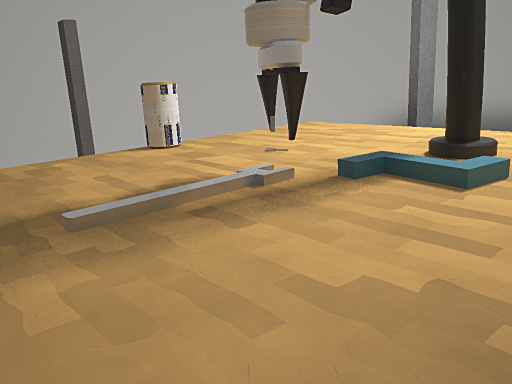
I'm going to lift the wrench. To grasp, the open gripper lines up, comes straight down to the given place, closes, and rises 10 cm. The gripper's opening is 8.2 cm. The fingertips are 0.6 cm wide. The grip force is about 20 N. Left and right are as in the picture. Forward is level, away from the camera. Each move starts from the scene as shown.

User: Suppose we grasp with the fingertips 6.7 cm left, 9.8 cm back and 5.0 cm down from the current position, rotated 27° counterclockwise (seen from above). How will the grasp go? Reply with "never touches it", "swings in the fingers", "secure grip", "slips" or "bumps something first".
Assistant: bumps something first

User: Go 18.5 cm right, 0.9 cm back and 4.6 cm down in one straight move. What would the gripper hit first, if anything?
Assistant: The Z-shaped part

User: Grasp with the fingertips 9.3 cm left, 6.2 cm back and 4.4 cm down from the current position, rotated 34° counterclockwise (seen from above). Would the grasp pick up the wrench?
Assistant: Yes
